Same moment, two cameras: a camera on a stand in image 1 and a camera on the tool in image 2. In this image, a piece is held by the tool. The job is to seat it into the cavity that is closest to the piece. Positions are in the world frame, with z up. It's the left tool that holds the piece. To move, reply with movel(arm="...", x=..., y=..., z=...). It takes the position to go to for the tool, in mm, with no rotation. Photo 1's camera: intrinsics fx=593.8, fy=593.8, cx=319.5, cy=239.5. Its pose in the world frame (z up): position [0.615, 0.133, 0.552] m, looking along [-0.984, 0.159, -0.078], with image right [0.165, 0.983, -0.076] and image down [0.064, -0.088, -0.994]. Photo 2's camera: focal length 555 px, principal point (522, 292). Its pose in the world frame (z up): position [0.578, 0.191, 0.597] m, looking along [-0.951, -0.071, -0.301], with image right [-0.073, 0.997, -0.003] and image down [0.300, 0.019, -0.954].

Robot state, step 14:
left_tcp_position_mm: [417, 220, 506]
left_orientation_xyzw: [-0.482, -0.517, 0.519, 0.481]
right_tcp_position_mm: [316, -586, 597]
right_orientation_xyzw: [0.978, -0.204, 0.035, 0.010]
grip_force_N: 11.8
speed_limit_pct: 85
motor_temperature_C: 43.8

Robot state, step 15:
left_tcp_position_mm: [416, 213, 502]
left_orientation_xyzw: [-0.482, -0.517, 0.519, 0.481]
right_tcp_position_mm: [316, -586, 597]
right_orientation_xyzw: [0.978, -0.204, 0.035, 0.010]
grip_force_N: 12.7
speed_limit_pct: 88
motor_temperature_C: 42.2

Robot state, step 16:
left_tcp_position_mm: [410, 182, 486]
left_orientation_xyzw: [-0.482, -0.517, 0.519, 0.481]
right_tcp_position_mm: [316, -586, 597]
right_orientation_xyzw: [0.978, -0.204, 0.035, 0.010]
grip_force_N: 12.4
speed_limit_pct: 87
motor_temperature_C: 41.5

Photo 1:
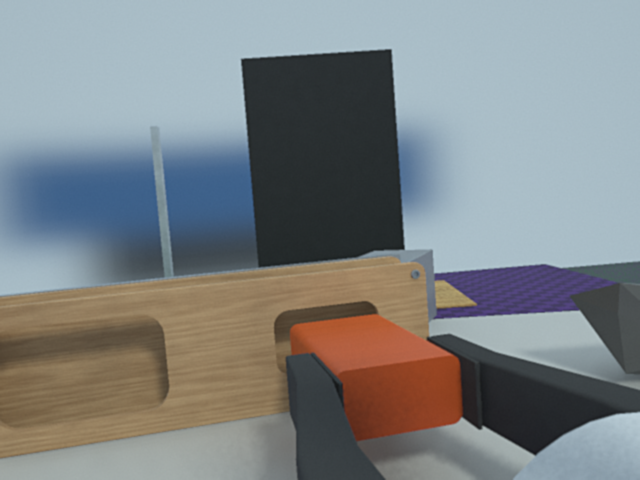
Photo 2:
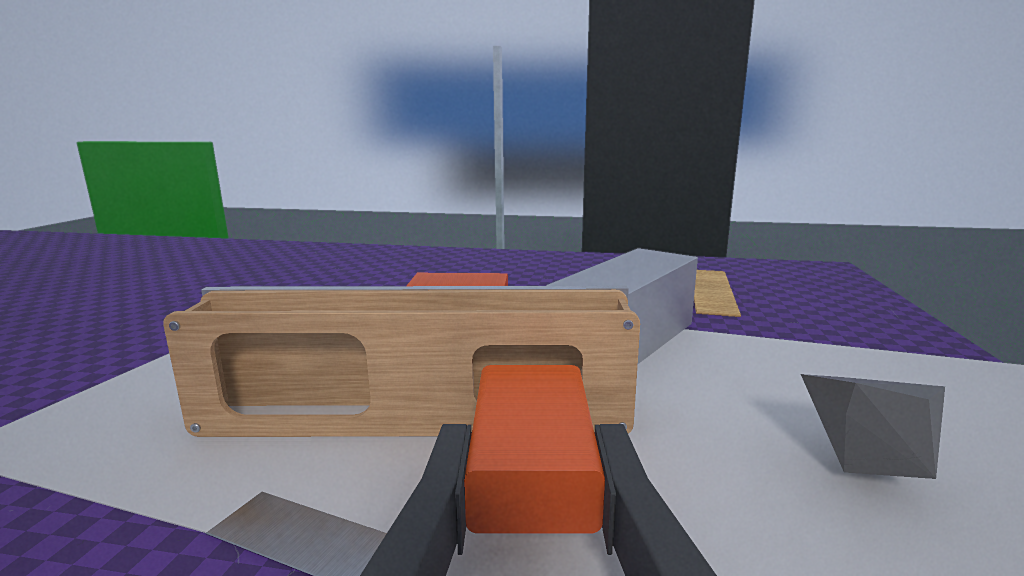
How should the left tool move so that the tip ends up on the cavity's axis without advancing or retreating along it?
movel(arm="left", x=410, y=181, z=487)
